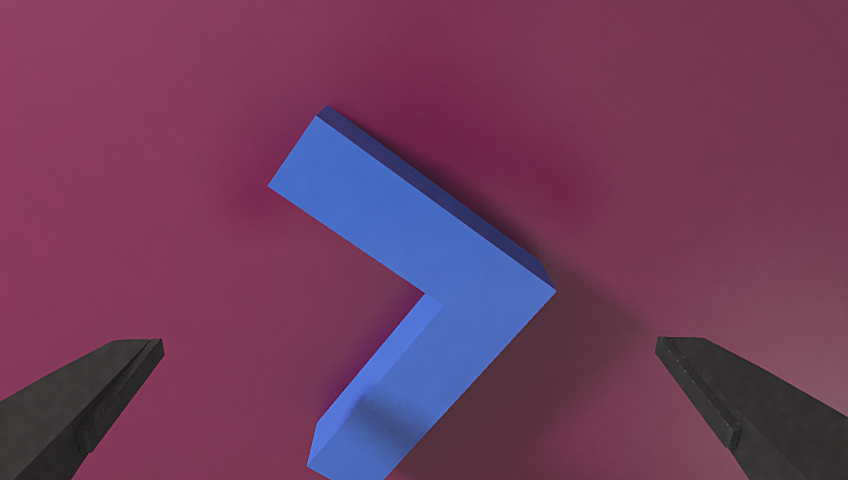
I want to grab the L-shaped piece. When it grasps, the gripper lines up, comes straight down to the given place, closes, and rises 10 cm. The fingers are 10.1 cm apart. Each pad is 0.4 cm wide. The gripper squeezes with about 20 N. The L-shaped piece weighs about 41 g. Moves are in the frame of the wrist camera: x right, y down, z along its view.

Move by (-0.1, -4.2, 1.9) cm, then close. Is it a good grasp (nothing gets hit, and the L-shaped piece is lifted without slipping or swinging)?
No.

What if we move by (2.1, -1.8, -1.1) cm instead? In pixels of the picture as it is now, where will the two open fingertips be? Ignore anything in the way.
(251, 257) and (792, 257)

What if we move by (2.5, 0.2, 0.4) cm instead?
(289, 350) and (761, 348)

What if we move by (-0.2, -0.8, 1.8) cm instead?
(190, 296) and (616, 295)
